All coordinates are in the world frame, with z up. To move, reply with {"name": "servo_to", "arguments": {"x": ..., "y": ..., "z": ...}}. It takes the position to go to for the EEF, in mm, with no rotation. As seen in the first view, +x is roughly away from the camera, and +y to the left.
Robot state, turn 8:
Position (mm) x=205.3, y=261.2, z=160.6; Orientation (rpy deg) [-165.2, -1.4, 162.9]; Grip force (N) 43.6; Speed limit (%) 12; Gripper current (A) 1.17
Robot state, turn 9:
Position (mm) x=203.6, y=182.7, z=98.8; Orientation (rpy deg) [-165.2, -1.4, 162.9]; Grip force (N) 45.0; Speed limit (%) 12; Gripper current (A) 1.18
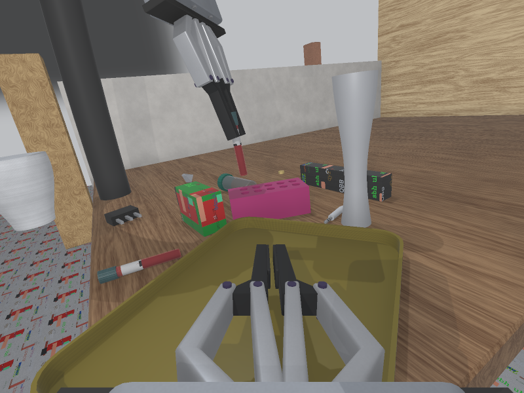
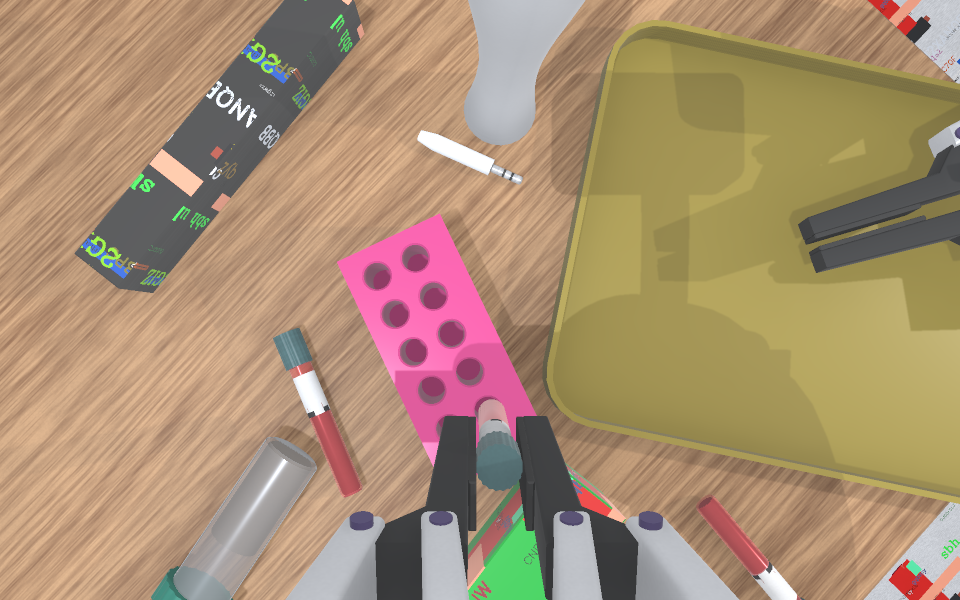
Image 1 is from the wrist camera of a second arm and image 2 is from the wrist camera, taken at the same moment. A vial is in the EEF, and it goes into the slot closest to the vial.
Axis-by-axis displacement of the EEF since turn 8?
x=-1.7, y=-78.5, z=-61.8
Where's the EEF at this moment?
x=203.6, y=182.7, z=98.8
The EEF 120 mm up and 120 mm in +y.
{"name": "servo_to", "arguments": {"x": 203.6, "y": 302.7, "z": 218.8}}
